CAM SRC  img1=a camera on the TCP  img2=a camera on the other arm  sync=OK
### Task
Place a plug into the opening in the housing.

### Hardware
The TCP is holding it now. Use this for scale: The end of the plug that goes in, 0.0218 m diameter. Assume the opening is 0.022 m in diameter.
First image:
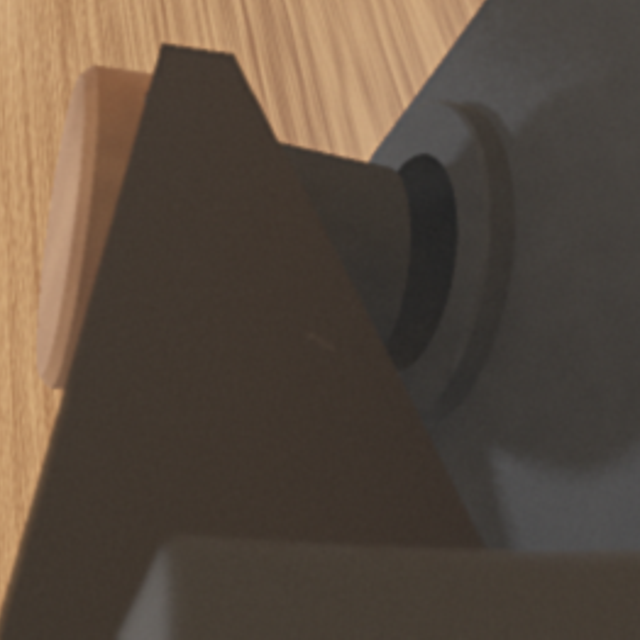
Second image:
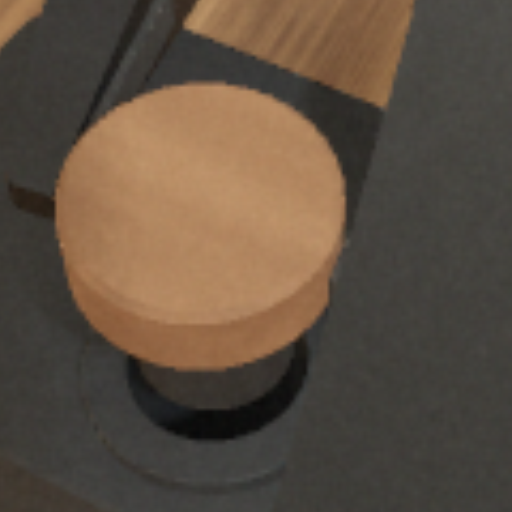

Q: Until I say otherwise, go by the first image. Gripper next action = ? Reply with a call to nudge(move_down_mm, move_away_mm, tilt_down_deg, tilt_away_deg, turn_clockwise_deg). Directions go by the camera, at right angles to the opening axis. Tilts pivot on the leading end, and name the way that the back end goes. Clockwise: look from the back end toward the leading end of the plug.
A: nudge(-0.5, 0.7, -3, -4, 0)
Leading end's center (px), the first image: (374, 263)
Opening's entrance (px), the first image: (405, 262)
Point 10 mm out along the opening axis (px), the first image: (311, 248)
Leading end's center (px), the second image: (214, 339)
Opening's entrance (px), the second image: (217, 360)
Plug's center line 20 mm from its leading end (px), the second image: (204, 248)
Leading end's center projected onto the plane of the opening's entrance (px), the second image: (218, 354)
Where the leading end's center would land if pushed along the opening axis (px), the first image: (407, 268)
